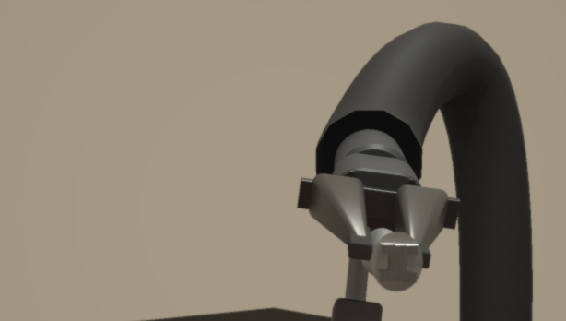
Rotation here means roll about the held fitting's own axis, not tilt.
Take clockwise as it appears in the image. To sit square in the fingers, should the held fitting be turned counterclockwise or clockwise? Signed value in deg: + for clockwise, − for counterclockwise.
5.4
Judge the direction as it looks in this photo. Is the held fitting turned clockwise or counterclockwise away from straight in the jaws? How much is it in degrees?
Counterclockwise, 5.4°
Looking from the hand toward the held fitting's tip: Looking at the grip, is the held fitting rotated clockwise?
Yes
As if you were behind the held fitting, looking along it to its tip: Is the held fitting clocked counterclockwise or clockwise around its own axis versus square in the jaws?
Clockwise
